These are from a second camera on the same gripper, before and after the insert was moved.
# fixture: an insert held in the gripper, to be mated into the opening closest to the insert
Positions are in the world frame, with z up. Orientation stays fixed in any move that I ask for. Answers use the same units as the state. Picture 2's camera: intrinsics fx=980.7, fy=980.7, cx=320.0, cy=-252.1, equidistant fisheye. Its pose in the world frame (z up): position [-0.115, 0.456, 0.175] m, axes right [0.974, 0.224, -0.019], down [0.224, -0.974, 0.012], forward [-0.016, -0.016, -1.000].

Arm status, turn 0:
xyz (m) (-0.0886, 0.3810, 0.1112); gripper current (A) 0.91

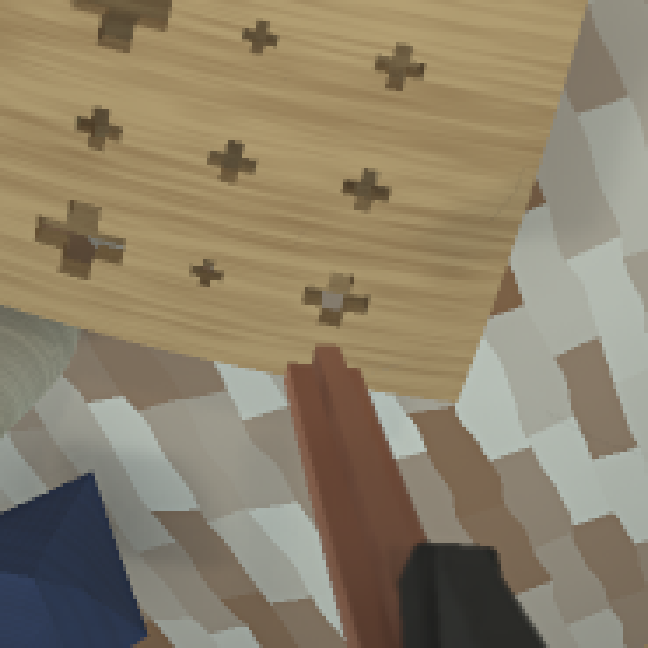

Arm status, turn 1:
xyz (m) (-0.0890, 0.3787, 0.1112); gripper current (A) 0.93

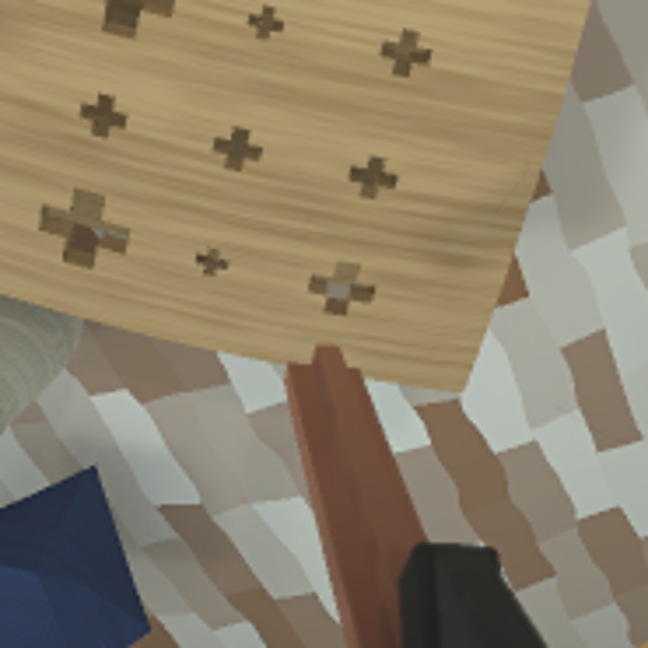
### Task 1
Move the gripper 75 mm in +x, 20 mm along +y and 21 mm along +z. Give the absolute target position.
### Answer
(-0.0140, 0.3987, 0.1322)

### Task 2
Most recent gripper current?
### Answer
0.93 A
